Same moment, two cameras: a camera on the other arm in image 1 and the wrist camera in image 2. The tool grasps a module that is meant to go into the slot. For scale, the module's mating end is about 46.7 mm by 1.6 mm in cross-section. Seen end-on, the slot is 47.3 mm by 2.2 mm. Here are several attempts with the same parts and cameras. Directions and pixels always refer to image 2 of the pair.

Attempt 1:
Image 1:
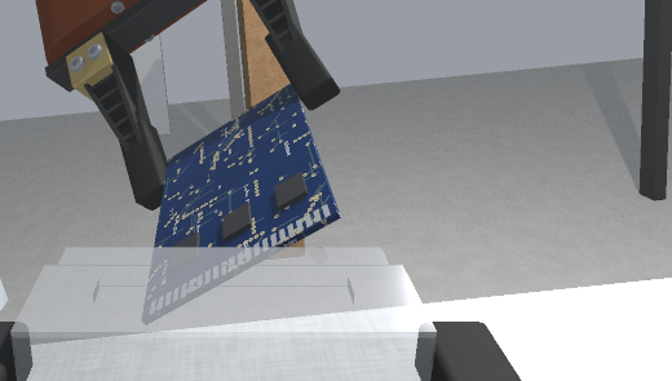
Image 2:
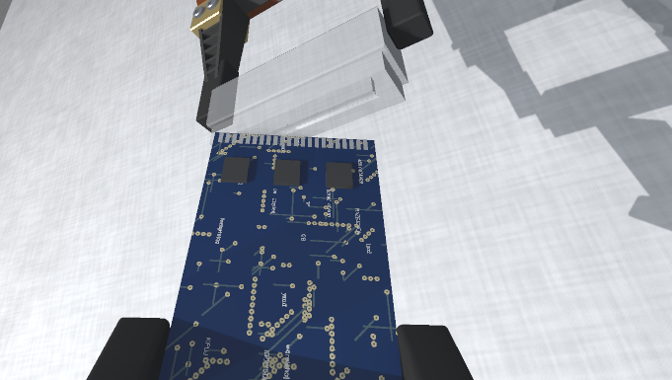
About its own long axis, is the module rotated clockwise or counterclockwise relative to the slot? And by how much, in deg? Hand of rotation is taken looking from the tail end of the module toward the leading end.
34.5 degrees clockwise

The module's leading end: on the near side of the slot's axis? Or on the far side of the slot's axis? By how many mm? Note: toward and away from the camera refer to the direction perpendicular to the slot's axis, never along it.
2.1 mm to the far side

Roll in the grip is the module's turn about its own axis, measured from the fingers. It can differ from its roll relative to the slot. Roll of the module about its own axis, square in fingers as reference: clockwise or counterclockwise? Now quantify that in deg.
0.1 degrees clockwise
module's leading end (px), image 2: (294, 137)
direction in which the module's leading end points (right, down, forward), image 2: [0.07, -0.74, 0.67]

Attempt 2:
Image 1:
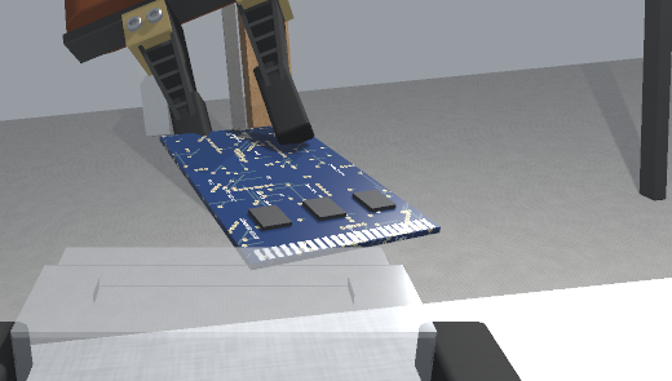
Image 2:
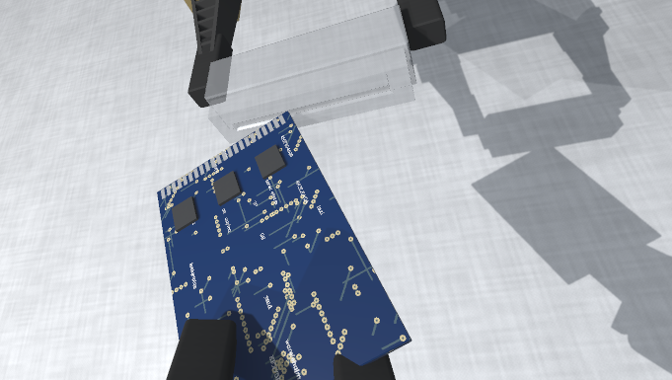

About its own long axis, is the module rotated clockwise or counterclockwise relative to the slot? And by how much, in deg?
3.4 degrees counterclockwise

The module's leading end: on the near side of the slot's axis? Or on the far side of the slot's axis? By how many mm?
11.2 mm to the far side

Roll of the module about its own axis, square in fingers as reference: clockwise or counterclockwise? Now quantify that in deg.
27.2 degrees counterclockwise
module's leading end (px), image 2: (222, 153)
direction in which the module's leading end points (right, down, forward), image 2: [-0.32, -0.65, 0.69]

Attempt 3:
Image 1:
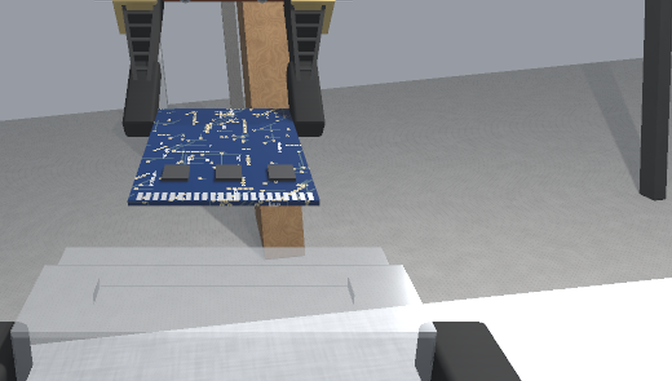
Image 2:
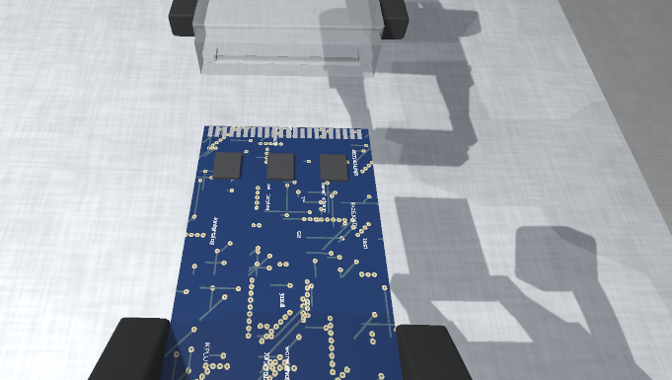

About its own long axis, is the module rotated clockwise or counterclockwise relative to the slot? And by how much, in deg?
0.0 degrees

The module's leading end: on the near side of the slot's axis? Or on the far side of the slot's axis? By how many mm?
0.0 mm

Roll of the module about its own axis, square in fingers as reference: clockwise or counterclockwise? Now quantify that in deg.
0.0 degrees
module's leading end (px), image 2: (286, 128)
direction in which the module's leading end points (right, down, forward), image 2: [0.02, -0.79, 0.61]

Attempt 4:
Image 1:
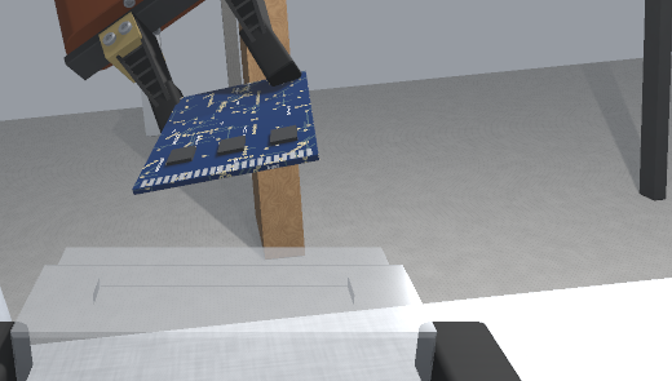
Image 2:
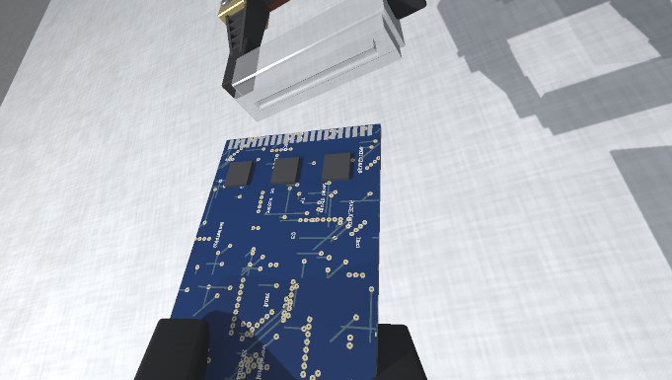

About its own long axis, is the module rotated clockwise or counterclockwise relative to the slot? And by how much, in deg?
14.7 degrees clockwise

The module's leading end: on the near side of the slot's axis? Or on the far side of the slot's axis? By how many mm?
5.8 mm to the near side

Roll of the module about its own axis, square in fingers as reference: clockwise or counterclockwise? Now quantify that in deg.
20.2 degrees counterclockwise
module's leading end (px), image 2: (298, 133)
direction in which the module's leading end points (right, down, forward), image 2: [0.17, -0.76, 0.62]

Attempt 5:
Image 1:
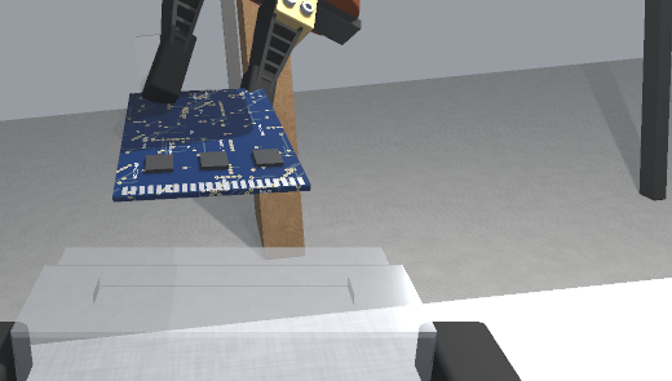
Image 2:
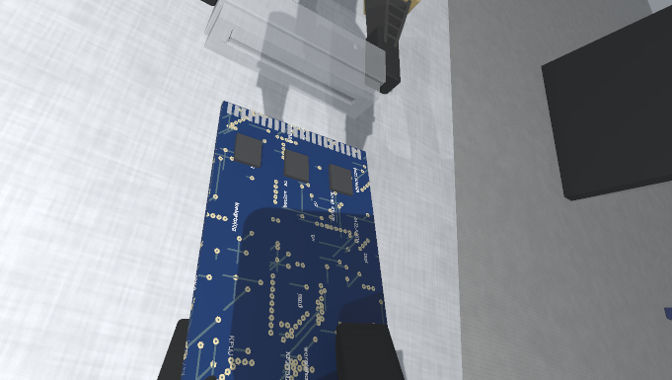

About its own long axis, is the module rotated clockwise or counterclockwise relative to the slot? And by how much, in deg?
0.3 degrees clockwise

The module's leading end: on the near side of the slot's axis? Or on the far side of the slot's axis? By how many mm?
3.1 mm to the near side

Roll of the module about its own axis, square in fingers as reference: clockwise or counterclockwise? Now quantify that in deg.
28.1 degrees clockwise
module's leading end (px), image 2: (298, 128)
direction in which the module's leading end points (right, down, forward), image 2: [0.02, -0.79, 0.61]
